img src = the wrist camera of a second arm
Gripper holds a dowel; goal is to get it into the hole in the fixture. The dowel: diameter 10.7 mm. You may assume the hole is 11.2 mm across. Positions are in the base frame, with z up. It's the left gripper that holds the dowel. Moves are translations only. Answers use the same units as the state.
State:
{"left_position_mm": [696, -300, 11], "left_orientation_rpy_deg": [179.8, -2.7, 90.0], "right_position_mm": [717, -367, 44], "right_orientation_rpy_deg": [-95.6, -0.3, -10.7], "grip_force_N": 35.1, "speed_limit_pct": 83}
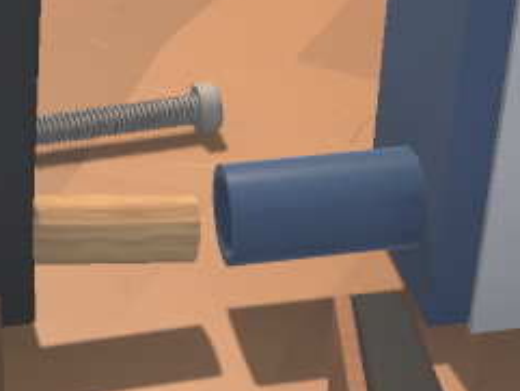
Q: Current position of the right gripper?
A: [717, -367, 44]
